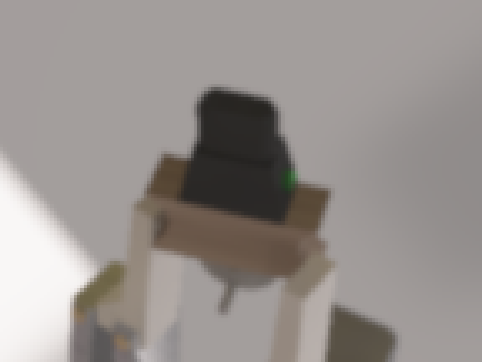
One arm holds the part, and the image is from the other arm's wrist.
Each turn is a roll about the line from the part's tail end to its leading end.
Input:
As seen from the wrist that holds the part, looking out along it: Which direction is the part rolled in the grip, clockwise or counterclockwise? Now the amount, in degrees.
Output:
clockwise, 18°
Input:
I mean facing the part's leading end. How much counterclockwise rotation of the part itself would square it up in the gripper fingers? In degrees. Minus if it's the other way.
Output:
-18
